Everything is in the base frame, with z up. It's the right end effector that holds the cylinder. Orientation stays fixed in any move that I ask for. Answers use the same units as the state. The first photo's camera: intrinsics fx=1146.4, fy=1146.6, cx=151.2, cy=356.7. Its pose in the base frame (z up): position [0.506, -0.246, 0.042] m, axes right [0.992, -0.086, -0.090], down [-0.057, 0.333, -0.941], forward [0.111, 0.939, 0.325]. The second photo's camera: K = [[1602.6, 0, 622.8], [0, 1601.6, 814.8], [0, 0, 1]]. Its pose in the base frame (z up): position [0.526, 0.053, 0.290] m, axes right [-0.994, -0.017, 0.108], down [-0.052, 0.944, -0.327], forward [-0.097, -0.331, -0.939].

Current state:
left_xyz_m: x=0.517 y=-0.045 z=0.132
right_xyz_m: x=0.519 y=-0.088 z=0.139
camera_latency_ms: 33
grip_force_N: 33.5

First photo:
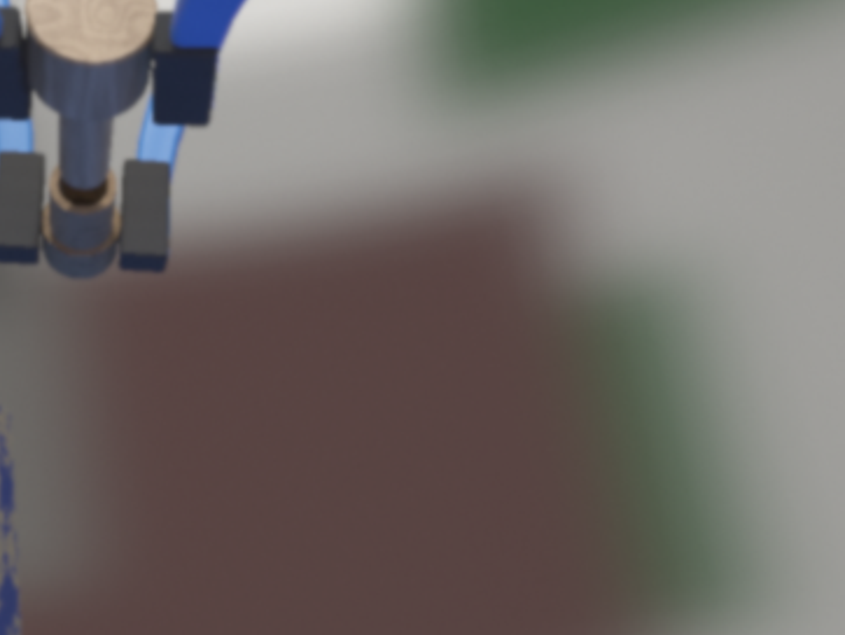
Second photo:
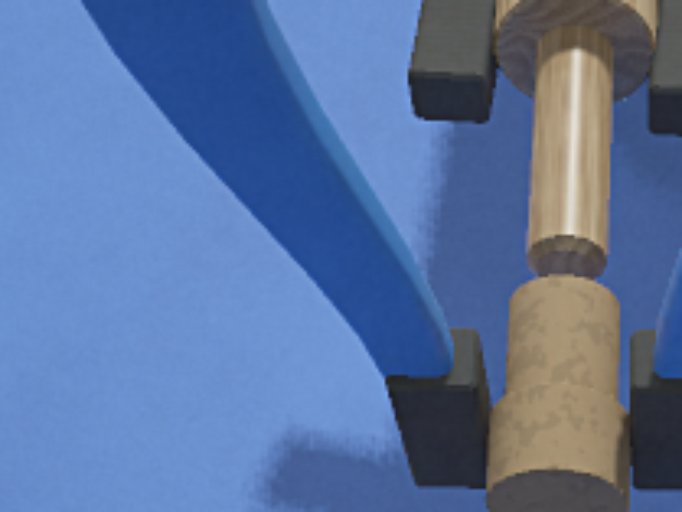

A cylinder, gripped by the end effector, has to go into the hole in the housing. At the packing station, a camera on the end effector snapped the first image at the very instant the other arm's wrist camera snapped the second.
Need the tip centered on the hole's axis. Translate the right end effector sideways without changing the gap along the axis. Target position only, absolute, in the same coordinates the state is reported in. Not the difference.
x=0.519 y=-0.088 z=0.139
